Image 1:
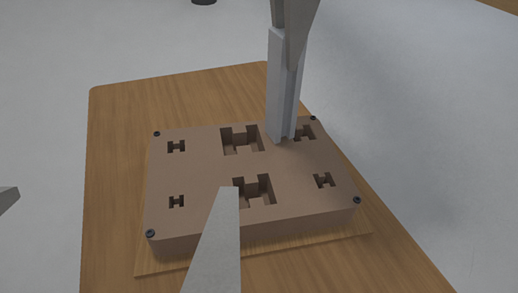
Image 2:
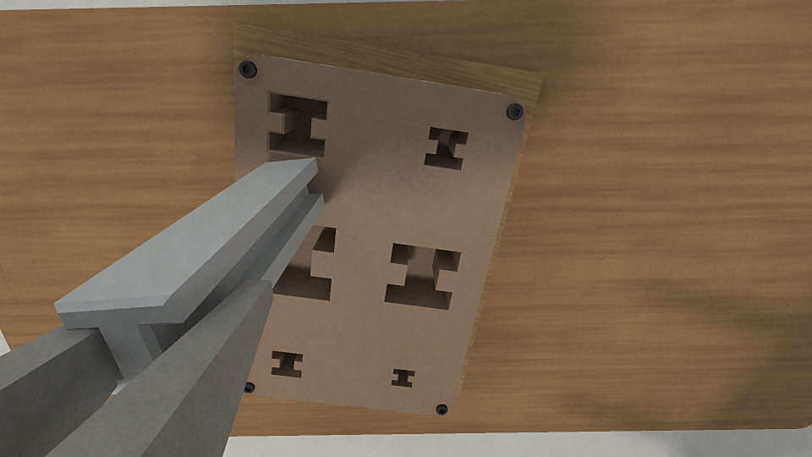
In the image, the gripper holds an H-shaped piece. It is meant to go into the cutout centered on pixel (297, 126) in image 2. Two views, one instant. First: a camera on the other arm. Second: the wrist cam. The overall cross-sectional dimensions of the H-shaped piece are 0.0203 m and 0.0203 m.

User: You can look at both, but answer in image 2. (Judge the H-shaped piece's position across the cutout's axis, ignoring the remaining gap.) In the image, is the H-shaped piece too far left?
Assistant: Yes
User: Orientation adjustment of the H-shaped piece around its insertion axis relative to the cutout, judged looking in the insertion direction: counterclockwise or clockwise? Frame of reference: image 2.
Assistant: clockwise
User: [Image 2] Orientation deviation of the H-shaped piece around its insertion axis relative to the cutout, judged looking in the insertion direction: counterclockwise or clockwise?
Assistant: counterclockwise
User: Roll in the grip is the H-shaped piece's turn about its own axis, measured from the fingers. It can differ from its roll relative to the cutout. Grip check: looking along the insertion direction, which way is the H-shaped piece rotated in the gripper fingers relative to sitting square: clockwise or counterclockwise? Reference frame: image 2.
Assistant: Counterclockwise
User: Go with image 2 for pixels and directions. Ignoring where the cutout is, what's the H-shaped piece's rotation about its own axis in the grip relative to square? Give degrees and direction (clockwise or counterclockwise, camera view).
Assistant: 6° counterclockwise
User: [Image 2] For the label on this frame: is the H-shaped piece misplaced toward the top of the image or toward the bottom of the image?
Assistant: Bottom
